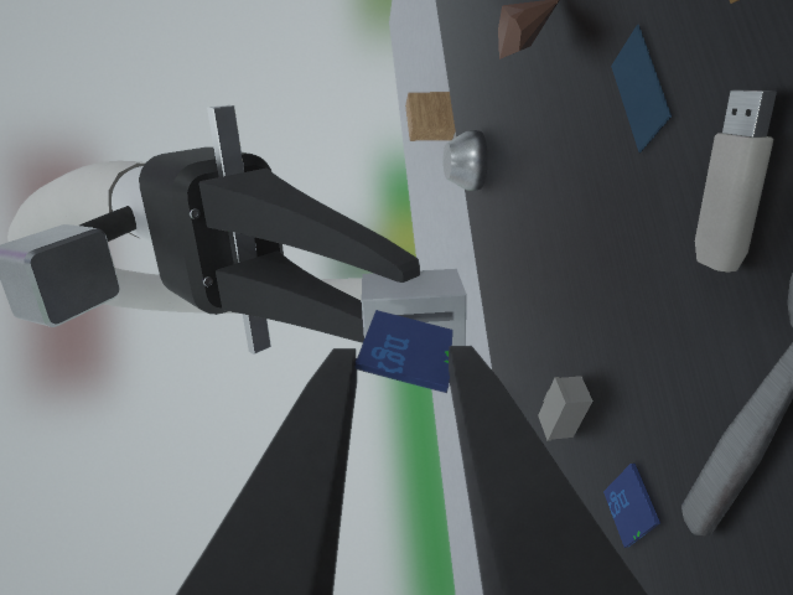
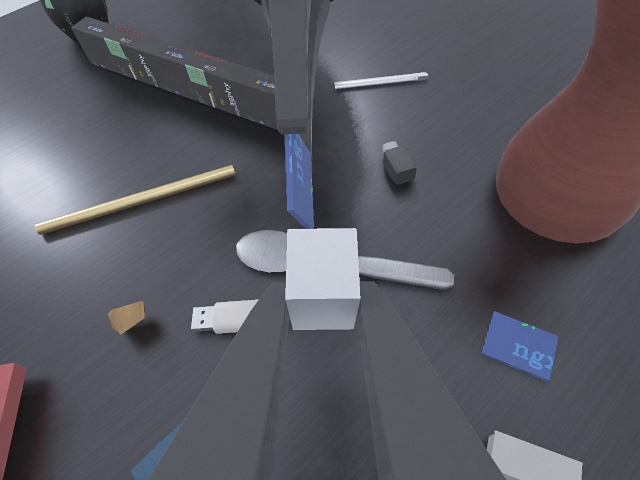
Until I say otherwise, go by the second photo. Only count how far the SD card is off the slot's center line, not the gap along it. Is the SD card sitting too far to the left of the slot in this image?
Yes
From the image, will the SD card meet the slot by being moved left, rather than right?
No
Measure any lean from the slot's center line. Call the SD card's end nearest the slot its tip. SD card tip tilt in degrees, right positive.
2
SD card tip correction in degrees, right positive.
-2
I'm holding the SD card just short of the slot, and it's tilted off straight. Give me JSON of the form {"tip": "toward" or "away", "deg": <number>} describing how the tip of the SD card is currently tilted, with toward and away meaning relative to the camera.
{"tip": "away", "deg": 10}
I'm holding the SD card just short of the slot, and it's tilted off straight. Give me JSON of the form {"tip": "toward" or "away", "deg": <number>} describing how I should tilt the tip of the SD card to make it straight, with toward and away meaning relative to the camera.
{"tip": "toward", "deg": 10}
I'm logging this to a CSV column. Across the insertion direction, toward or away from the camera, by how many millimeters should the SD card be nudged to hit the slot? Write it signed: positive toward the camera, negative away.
-1.0
